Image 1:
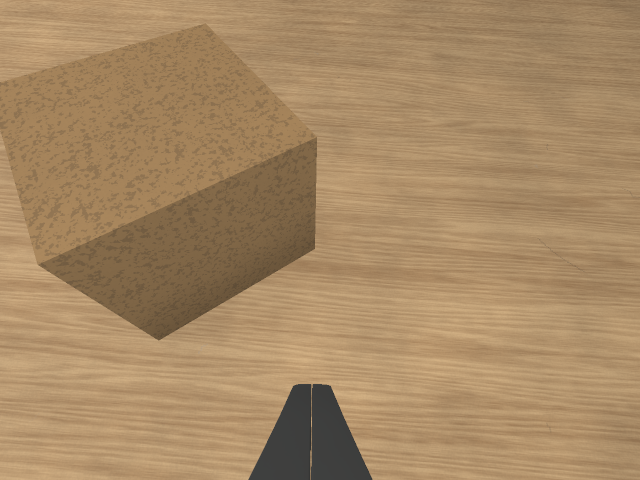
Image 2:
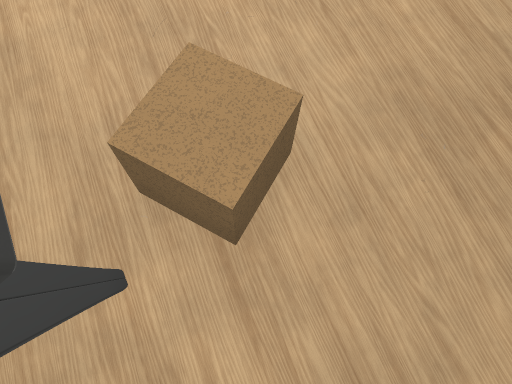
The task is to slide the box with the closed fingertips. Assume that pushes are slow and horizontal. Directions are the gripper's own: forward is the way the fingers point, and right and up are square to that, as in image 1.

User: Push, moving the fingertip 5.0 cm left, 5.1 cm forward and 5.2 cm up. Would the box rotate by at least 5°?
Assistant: No.

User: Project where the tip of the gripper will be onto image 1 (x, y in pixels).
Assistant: (205, 216)

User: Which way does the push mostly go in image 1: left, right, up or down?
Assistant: up

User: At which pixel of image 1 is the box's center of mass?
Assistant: (182, 182)
